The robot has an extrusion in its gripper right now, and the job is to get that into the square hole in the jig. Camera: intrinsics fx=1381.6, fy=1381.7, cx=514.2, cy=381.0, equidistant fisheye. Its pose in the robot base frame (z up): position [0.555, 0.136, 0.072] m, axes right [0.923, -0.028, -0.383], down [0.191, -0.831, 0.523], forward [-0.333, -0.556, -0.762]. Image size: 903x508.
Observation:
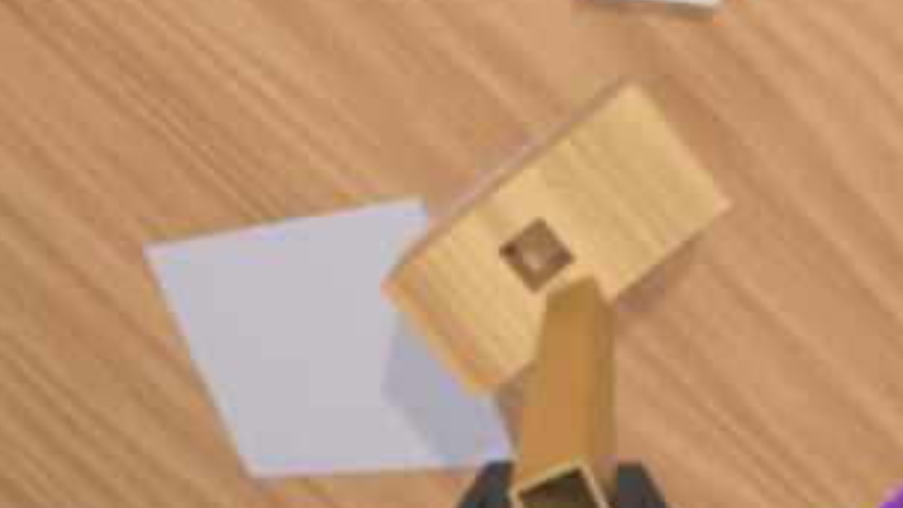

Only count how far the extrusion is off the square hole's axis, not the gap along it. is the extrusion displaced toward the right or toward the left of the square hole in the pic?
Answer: toward the right

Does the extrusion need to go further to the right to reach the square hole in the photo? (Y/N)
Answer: N

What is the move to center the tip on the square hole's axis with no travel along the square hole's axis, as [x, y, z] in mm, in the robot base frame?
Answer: [-8.9, 9.5, 0.1]

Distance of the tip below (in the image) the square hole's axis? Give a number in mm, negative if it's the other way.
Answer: +10

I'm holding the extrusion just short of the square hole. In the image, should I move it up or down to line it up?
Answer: up

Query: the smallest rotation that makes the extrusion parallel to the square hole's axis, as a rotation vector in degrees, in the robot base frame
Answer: [0, 1, 0]

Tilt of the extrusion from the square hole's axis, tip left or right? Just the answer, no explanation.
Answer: right

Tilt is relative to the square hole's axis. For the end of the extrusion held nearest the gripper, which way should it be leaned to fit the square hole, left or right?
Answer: right

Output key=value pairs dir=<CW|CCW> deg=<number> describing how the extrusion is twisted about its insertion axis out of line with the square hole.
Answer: dir=CW deg=13

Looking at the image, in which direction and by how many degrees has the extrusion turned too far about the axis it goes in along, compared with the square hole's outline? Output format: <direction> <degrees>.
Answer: clockwise 13

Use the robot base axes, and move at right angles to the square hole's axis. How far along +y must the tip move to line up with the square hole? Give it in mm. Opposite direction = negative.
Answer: +10

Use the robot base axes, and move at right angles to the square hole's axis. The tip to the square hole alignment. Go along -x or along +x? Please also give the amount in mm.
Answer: 9 mm -x

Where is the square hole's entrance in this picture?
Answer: [536, 255]

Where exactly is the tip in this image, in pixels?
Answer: [580, 307]

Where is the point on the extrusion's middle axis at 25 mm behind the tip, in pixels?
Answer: [577, 339]

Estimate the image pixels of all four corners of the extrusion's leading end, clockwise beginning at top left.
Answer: [545, 294], [593, 273], [615, 319], [568, 340]

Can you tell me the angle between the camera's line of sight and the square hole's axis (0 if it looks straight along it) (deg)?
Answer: 11

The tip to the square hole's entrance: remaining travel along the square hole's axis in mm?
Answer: Unclear when looking along the axis: about 0 to 12 mm. A look from the side would settle it.

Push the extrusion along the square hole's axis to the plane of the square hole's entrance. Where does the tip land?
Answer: [580, 306]

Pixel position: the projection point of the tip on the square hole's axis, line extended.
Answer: [536, 256]
